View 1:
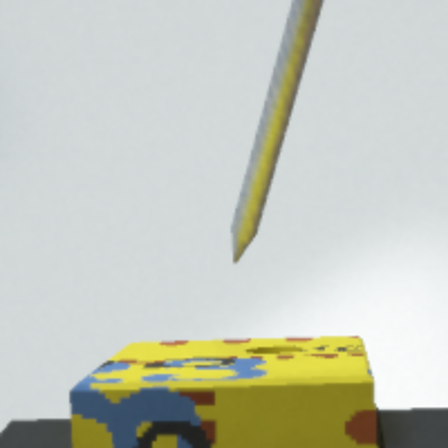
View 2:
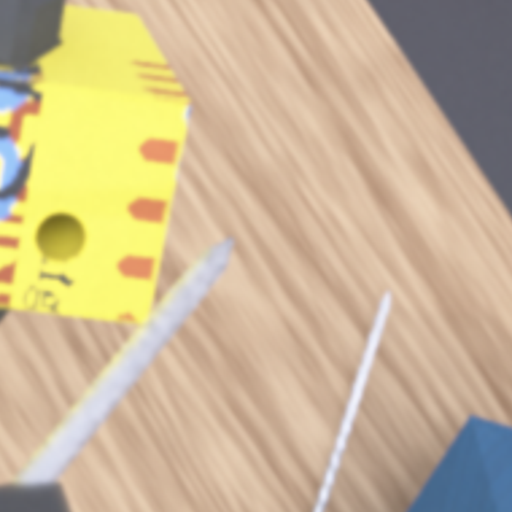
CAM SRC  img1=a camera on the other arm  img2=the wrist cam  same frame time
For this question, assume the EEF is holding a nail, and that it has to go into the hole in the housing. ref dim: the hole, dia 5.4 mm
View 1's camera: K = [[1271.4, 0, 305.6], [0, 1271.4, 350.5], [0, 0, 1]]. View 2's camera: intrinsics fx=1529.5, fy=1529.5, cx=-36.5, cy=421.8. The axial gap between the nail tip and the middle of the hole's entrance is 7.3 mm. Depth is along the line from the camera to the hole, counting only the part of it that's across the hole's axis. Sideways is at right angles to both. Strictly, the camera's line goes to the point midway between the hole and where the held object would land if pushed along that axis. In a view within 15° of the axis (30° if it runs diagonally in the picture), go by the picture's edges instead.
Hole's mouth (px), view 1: (274, 350)
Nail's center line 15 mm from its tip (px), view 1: (270, 135)
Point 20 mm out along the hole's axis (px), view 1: (266, 128)

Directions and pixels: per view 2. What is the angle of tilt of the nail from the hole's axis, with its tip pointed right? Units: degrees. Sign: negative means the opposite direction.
34

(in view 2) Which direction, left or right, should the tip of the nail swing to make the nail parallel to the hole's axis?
Left
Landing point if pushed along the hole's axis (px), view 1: (237, 333)

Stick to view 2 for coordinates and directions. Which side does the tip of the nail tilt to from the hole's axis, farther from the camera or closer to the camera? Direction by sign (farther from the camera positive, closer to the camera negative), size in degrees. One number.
-1
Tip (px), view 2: (231, 239)

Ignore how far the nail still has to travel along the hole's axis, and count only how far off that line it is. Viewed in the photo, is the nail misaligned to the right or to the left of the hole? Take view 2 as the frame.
Right

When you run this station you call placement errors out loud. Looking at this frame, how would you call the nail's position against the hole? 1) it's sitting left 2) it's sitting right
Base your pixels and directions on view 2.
2
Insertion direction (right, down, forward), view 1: [0.03, 0.99, 0.12]
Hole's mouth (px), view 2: (60, 237)
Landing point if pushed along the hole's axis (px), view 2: (219, 215)
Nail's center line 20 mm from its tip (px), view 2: (142, 348)
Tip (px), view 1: (234, 262)
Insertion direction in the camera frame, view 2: [-0.01, -0.43, 0.90]

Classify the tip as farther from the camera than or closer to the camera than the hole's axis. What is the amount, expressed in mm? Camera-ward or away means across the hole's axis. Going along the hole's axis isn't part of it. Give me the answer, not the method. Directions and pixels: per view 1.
15.7 mm farther

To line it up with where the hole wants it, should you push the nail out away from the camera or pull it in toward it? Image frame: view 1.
Pull in
